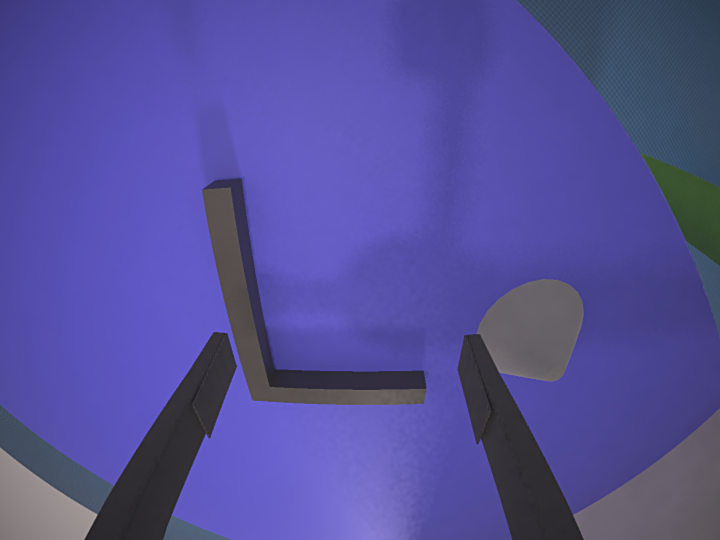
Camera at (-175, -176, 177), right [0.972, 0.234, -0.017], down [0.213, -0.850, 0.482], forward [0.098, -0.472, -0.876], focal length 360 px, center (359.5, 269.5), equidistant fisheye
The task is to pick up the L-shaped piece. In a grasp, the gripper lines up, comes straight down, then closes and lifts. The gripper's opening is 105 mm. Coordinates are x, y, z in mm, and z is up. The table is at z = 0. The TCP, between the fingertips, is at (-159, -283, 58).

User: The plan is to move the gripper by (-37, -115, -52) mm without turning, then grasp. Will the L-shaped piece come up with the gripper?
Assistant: No

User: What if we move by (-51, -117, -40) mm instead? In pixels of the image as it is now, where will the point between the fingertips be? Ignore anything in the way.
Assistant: (247, 414)

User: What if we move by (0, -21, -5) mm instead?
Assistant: (336, 377)

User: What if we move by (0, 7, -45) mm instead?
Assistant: (351, 288)

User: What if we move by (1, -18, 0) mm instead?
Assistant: (337, 381)
